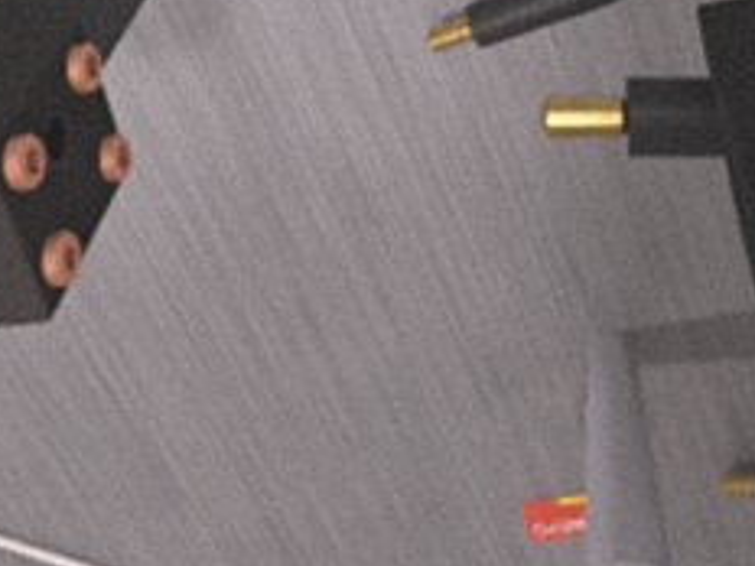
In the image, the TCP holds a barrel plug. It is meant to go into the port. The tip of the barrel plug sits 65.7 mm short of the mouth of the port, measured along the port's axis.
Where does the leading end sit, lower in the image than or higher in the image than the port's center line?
Lower
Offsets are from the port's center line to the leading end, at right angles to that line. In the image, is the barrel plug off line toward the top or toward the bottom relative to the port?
Toward the bottom
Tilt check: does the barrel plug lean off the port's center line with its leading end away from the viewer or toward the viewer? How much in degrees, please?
3° toward
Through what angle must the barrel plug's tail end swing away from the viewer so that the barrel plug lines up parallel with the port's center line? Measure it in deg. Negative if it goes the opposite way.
-3
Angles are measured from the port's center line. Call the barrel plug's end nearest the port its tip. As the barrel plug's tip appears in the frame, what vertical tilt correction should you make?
Tip tilted down
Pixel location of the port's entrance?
(56, 138)
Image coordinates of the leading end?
(542, 117)
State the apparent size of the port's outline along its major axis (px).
44
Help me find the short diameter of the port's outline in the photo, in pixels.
21
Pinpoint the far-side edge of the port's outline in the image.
(66, 137)
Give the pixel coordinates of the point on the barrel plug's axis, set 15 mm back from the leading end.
(657, 117)
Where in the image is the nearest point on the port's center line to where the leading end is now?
(538, 81)
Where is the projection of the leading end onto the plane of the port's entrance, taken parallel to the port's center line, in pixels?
(56, 173)
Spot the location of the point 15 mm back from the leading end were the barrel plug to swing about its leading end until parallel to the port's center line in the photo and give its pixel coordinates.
(657, 103)
